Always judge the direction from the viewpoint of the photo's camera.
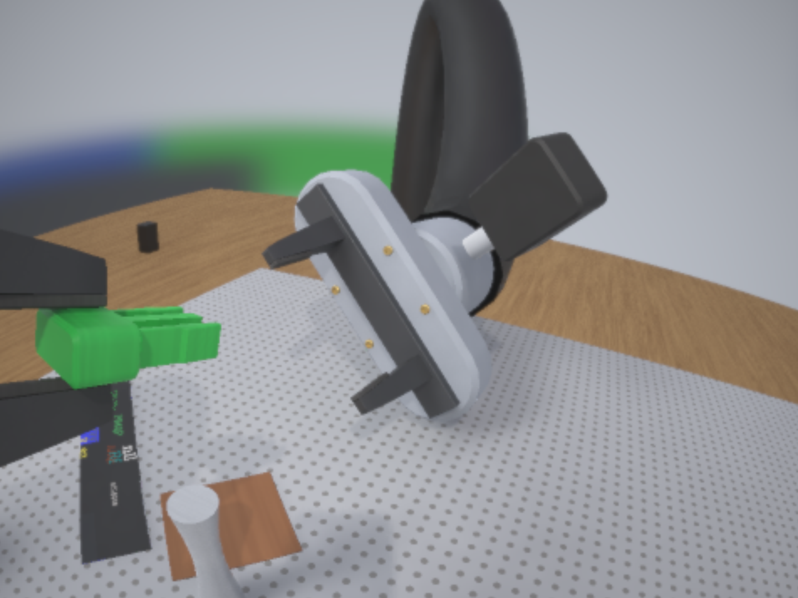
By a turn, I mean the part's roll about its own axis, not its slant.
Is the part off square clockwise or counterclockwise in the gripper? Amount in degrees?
Clockwise, 18 deg

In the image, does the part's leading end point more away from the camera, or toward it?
Away
